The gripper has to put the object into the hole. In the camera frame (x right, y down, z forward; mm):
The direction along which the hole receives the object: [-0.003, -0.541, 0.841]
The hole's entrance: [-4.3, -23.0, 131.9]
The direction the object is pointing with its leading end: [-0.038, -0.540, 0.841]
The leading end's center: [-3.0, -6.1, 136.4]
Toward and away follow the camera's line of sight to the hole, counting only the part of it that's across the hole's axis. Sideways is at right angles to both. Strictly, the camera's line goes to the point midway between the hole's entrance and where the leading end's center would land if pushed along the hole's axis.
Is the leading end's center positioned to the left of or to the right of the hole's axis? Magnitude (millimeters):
Right, 2 mm

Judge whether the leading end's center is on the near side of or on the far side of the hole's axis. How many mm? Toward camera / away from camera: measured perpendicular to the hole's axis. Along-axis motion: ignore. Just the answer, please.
Far side, 17 mm

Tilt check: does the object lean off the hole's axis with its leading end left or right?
Left
